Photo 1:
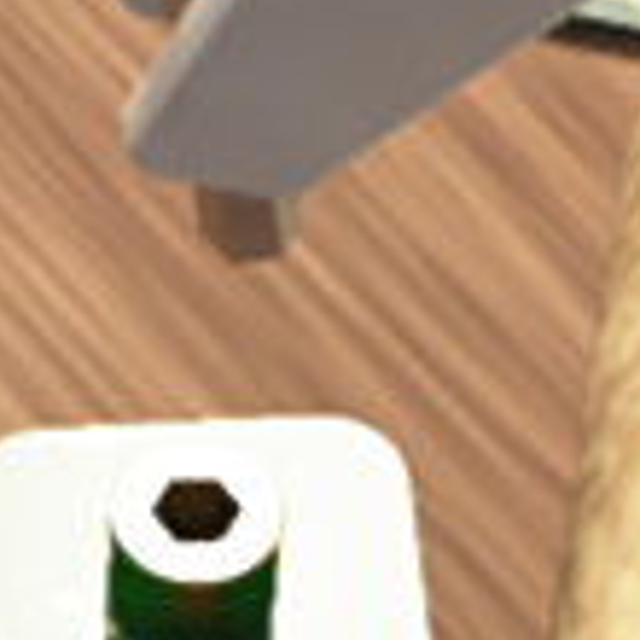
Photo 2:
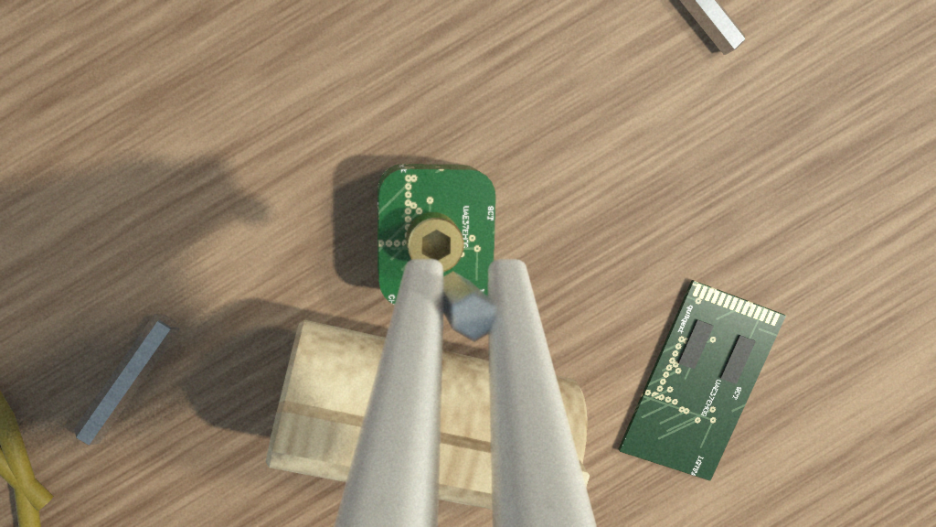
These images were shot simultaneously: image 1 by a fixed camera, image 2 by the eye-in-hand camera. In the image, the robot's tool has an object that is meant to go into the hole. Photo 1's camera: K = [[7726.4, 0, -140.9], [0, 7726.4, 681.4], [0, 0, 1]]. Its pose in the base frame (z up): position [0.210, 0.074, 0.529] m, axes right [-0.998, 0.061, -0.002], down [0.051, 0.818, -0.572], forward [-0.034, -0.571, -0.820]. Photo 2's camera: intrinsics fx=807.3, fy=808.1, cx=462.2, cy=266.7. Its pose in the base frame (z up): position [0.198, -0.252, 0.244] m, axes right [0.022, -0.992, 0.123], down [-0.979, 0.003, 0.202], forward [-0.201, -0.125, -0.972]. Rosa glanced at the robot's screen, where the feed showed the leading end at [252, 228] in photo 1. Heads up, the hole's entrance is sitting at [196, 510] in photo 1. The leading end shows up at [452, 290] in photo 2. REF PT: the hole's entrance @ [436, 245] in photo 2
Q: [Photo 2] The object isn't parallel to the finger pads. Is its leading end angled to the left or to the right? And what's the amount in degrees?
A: 6 degrees left
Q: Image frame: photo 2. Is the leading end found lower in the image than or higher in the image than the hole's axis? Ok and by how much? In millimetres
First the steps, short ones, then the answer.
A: Leading end at [452, 290], hole at [436, 245]
Gap along the axis ≈ 33.9 mm
Pushed straight in, it lands at [437, 257]
Its miss has a component of 12.0 px toward the bottom of the picture
Scale that way ≈ 4.12 px/mm
Offset = 12.0 / 4.12 = 2.9 mm
Answer: 2.9 mm lower
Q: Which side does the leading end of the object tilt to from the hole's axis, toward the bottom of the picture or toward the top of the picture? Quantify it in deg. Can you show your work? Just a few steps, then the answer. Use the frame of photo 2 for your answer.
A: Leading end at [452, 290]
30 mm back along its center line: [468, 309]
If it were straight, that would be at [473, 332]
The difference has a component of 23.1 px toward the top of the picture
At about 5.97 px/mm, that's 23.1 / 5.97 = 3.9 mm
Its rear end leans asin(3.9 / 30) = 7° that way, so its leading end points toward the bottom of the picture
Answer: 7 degrees down
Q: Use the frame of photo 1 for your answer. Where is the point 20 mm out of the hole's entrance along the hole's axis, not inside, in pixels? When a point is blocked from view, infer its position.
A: [205, 349]
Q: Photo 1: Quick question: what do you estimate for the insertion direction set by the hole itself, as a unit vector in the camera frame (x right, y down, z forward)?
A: [0.00, 0.57, 0.82]
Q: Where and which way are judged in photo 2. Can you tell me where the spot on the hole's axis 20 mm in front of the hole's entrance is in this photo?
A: [444, 262]
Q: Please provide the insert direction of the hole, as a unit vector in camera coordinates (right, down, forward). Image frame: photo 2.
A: [-0.12, -0.20, 0.97]
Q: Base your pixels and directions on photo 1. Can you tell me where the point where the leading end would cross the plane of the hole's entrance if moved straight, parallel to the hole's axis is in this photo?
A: [234, 505]
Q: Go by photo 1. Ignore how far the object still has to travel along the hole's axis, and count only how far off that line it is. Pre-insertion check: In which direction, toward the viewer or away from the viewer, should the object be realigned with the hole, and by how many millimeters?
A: Toward the viewer, 0.6 mm
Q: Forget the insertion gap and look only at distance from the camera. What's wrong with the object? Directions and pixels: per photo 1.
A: Too far from the camera.
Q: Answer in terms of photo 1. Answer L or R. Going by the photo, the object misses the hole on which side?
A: R
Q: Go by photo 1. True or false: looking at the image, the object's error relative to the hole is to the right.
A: True
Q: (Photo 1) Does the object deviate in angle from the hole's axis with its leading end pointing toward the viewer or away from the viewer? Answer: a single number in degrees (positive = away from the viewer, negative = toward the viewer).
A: 3
